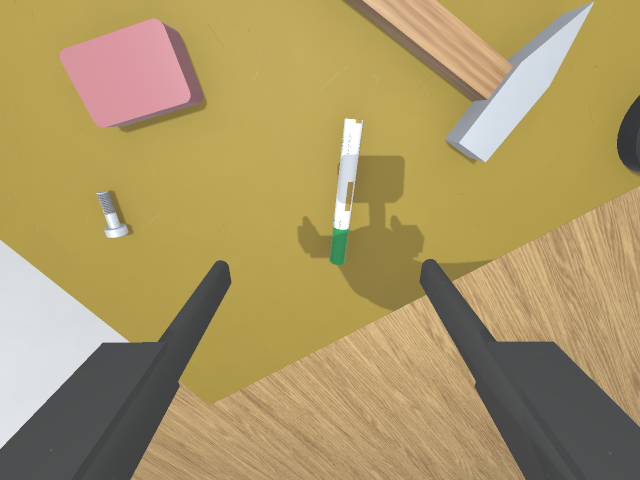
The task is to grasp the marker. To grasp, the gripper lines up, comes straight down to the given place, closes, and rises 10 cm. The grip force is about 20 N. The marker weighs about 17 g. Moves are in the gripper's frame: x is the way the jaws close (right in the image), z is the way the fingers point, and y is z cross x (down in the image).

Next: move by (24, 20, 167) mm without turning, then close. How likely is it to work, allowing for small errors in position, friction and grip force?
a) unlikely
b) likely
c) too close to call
b

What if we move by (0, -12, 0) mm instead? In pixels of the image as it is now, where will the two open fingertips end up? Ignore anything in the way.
(226, 245) and (424, 244)

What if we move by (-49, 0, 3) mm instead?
(118, 269) and (301, 268)

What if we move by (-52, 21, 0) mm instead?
(122, 313) and (296, 312)

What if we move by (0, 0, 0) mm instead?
(230, 272) and (420, 271)
